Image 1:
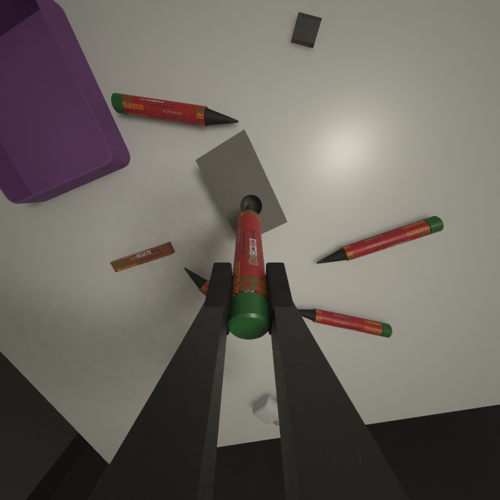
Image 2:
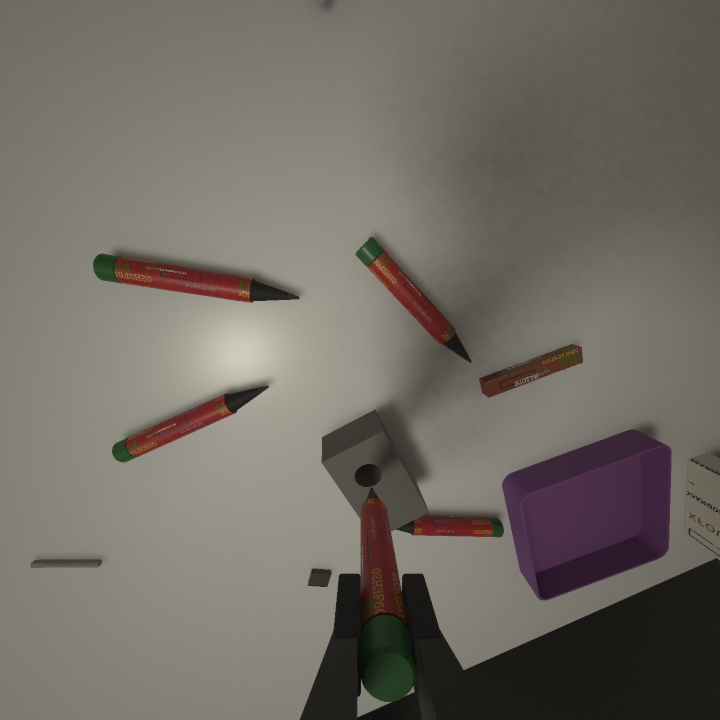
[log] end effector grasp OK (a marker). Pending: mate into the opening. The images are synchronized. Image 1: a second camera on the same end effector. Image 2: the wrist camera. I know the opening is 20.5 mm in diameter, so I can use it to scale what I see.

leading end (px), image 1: (248, 204)
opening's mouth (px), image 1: (251, 206)
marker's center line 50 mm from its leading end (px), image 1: (248, 233)
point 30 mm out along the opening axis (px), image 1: (247, 210)
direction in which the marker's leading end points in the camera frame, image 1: [-0.01, -0.58, 0.82]
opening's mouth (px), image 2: (368, 475)
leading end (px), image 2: (371, 488)
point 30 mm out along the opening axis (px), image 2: (374, 507)
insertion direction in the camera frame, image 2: [-0.12, -0.29, 0.95]
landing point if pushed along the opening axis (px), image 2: (369, 478)
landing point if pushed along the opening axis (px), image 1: (250, 203)

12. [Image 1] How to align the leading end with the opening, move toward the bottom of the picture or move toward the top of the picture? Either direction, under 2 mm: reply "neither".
down

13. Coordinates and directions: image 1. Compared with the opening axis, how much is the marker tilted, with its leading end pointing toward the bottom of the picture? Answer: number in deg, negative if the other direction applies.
-17

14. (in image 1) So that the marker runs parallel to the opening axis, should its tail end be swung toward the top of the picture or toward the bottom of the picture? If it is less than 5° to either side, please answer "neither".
up

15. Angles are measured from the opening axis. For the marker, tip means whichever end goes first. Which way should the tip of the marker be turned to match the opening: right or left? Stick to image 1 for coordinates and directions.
Right

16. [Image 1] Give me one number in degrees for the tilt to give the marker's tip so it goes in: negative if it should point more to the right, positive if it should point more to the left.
-6°
